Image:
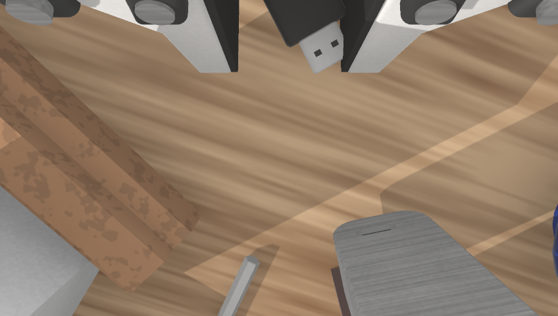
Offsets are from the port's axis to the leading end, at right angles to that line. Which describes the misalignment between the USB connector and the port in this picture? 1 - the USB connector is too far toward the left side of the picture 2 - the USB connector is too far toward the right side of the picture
1
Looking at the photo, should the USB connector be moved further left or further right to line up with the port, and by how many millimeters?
Further right, 3 mm
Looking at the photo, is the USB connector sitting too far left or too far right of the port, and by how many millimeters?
Too far left, 3 mm
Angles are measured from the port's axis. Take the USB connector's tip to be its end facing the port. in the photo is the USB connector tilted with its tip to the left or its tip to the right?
right
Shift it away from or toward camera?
Away
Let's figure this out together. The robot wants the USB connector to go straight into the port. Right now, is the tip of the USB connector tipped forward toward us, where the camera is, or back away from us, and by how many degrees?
Back away from us, 4 degrees.
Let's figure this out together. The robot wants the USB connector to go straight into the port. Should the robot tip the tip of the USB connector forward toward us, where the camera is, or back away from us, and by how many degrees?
Forward toward us, 4 degrees.
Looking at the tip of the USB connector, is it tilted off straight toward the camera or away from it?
Away
